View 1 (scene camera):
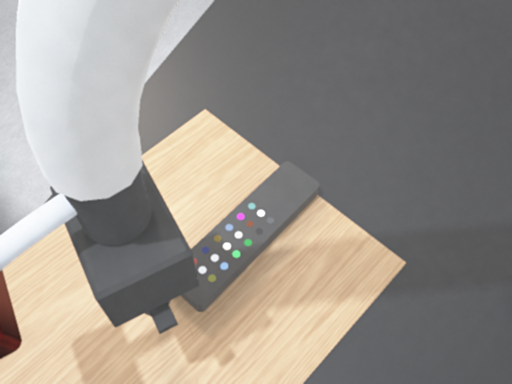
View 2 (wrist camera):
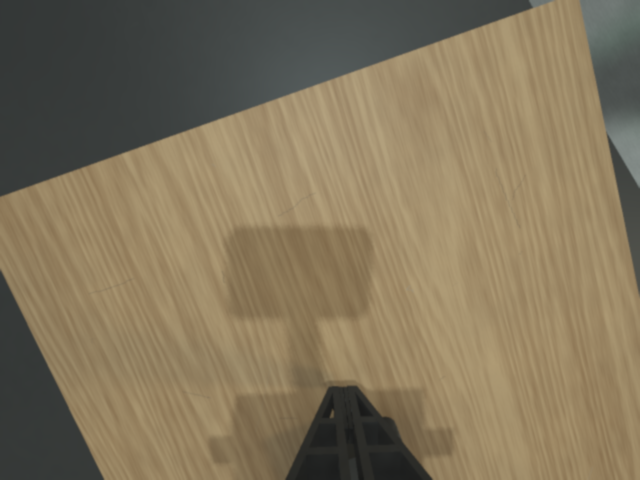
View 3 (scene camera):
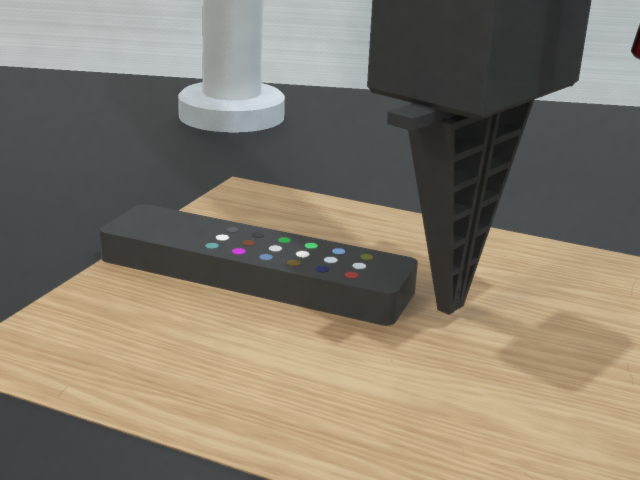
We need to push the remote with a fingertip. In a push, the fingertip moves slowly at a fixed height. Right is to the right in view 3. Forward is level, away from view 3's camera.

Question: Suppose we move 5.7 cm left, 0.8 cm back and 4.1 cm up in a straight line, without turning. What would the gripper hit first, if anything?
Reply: Nothing
